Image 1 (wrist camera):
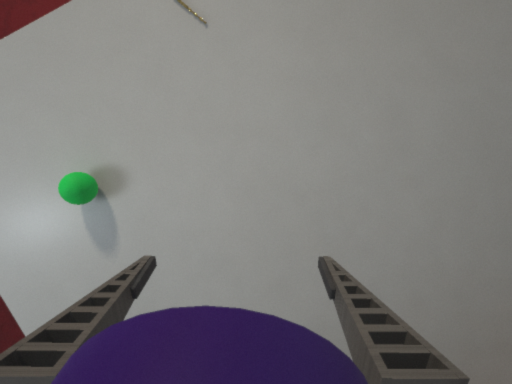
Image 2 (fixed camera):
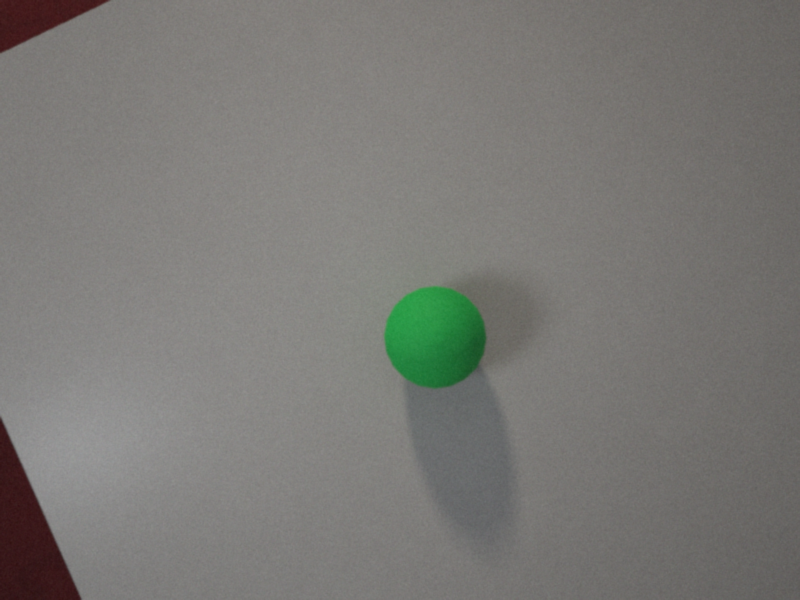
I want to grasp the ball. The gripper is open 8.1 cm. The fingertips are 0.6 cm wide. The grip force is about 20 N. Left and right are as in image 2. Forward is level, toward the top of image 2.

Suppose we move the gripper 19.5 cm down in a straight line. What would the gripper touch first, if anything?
The table
